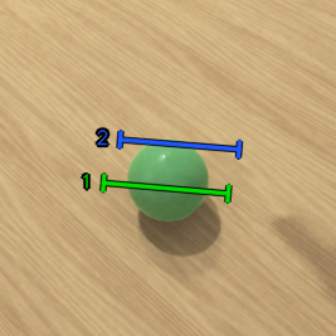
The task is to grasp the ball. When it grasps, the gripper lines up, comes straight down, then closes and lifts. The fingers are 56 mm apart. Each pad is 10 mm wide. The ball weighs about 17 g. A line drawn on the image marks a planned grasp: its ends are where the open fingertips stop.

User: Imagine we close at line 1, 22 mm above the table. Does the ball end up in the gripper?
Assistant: Yes.
